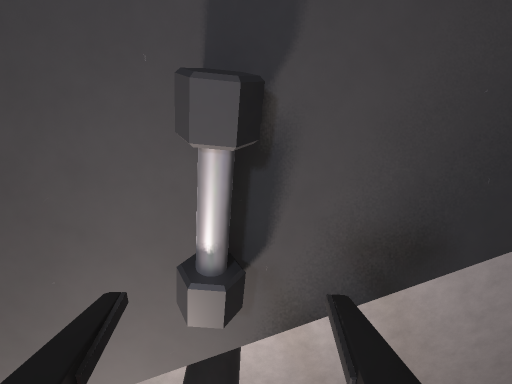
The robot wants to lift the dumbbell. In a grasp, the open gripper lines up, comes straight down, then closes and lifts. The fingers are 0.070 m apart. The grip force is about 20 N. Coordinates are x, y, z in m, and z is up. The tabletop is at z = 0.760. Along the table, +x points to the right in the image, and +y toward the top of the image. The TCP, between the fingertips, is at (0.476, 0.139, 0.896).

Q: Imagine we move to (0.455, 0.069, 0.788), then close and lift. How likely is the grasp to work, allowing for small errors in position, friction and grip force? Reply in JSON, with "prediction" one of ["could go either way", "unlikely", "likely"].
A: {"prediction": "unlikely"}

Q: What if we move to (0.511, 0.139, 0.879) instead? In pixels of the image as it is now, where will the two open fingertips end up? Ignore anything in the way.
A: (231, 266) and (403, 268)

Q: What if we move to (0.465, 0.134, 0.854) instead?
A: (139, 242) and (284, 243)

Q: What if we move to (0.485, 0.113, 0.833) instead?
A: (192, 253) and (314, 254)

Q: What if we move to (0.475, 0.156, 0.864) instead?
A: (147, 212) and (312, 214)
